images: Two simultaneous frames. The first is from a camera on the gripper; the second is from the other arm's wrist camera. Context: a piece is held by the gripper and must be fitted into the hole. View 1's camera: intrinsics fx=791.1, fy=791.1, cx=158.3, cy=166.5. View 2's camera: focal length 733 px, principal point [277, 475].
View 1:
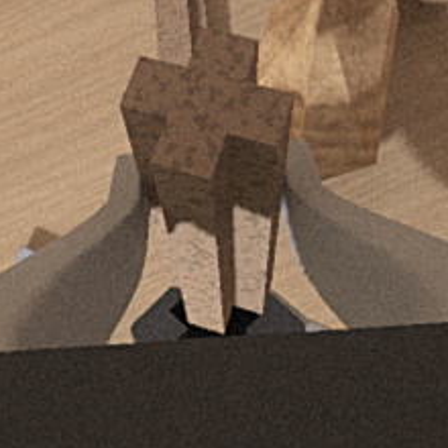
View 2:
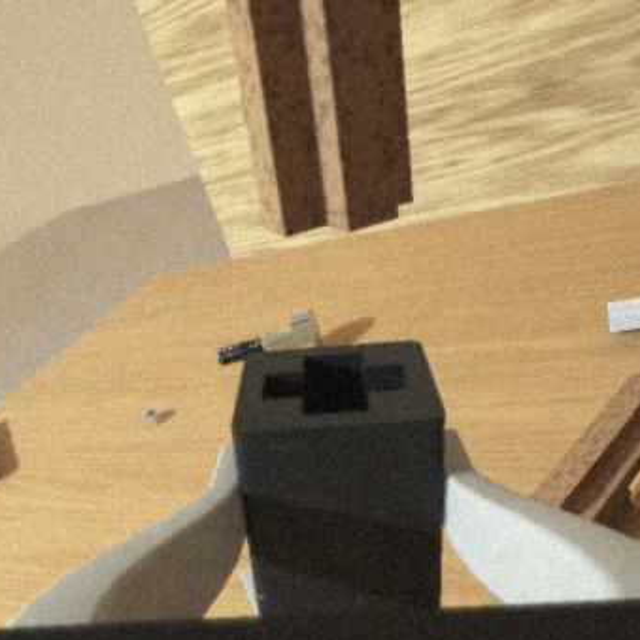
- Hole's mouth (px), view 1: [217, 328]
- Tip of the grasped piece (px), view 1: [220, 282]
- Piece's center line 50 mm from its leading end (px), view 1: [213, 185]
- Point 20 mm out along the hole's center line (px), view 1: [219, 300]
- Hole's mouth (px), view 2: [334, 381]
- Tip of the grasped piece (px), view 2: [338, 215]
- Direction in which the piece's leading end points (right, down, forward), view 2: [0.17, 0.85, 0.51]
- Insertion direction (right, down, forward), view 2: [0.10, 0.85, 0.51]
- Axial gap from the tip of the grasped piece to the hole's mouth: 24.2 mm
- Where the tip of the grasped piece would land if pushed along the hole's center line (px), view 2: [346, 376]
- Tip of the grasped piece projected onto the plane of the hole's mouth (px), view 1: [218, 318]
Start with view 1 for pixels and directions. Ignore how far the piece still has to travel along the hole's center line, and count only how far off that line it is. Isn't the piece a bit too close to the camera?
No
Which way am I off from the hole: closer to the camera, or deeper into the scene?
Deeper into the scene.
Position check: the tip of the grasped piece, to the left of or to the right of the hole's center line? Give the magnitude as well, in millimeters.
Right, 0.2 mm
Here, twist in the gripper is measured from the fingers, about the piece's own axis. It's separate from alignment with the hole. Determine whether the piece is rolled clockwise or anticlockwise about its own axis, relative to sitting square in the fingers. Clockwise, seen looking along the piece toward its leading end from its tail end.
Clockwise
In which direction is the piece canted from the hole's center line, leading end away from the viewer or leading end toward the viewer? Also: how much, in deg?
Away, 3.2 deg
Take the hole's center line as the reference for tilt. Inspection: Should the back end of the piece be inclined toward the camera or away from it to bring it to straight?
The back end should be inclined 3.2° away from the camera.
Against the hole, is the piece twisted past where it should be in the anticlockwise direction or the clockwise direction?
anticlockwise
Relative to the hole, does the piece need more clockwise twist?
Yes.
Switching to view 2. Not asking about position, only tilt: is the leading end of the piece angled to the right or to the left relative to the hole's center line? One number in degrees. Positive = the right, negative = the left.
+3.9
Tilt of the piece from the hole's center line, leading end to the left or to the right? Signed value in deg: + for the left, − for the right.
-3.9
